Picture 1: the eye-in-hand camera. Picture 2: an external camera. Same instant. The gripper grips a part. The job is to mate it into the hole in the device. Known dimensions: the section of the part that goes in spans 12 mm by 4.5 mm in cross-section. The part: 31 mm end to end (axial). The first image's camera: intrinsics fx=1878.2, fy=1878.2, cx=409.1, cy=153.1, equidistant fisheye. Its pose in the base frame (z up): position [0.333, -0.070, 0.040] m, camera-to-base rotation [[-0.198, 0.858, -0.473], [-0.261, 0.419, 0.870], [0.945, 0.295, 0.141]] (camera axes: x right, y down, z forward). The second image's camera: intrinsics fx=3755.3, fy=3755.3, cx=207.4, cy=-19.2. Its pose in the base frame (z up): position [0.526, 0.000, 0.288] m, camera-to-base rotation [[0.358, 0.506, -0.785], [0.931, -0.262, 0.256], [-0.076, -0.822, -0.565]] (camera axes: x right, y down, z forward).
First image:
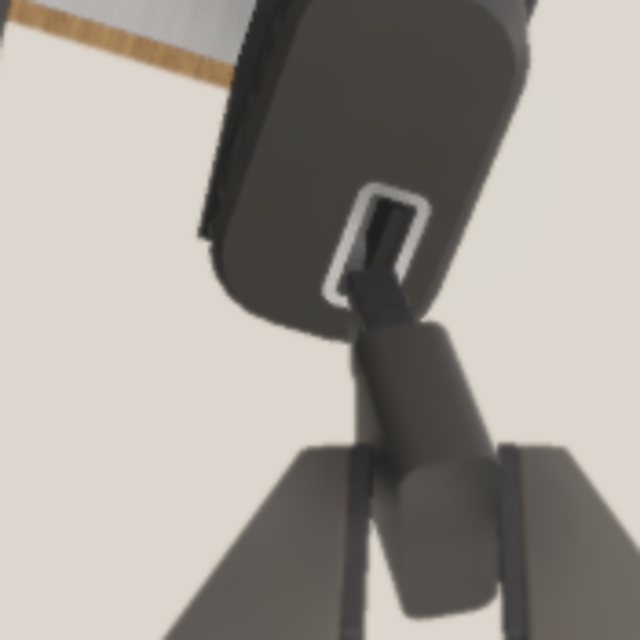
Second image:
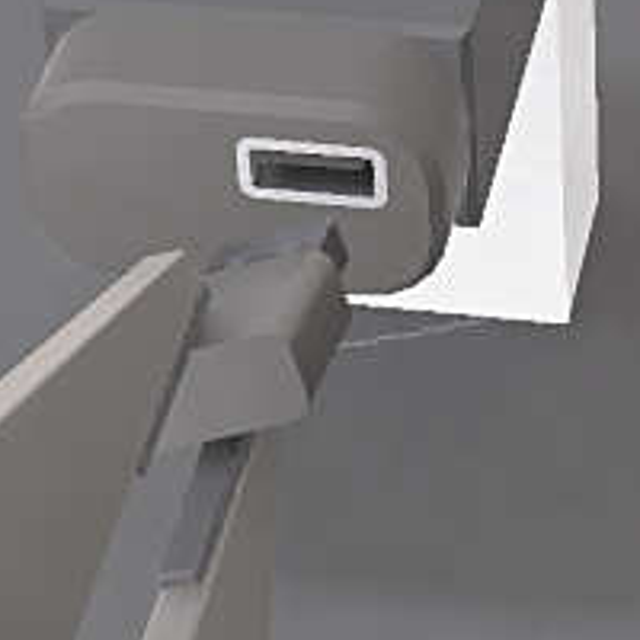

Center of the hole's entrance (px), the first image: [375, 250]
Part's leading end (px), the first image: [371, 318]
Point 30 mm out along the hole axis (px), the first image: [365, 428]
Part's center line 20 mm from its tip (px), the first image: [421, 457]
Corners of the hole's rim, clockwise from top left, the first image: [372, 192], [419, 206], [379, 306], [333, 293]
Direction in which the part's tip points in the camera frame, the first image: [-0.23, -0.53, 0.82]
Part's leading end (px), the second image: [284, 252]
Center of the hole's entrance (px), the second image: [311, 172]
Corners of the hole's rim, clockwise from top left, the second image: [248, 147], [373, 158], [375, 198], [251, 187]
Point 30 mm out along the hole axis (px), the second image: [240, 373]
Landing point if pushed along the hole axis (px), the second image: [312, 172]
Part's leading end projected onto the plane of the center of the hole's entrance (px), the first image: [375, 250]

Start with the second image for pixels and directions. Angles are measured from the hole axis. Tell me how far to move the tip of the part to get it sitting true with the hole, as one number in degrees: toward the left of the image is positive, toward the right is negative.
4°

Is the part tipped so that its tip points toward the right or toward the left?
Its tip points toward the right.

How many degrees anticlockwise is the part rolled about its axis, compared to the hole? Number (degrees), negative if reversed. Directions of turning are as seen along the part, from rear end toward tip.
20

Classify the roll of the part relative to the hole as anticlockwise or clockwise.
Anticlockwise

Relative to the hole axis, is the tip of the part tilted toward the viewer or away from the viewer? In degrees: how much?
Away, 14 degrees
